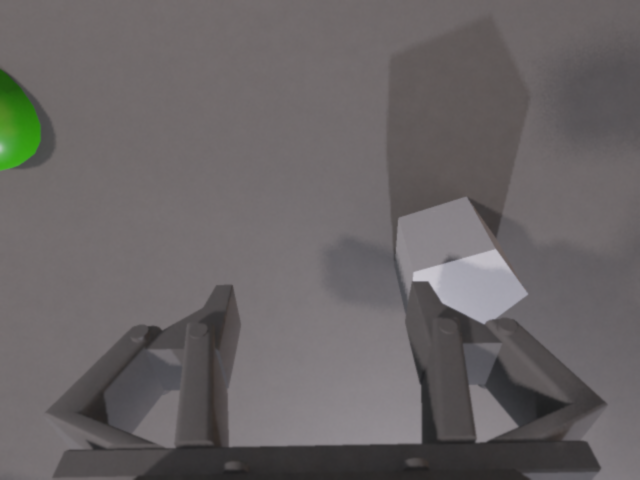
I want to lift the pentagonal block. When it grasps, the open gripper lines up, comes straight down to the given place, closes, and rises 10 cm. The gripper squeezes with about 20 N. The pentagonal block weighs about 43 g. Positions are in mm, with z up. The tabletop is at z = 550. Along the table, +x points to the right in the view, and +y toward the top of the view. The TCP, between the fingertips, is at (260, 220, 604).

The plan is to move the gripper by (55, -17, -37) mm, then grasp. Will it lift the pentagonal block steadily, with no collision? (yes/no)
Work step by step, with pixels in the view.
Open fingertips: (390, 266) and (519, 264)
Their height above the table: 17 mm
Way in: clear.
The fingers overlap it by 17 mm from their tips.
Width at the pads: 43 mm
Once gripped, the pads press on it head-on.
Weight: about 43 g
Center of mass: (451, 267), 2 mm horizontally from the middle of where it's gripped
The pads can hold that.
Answer: yes
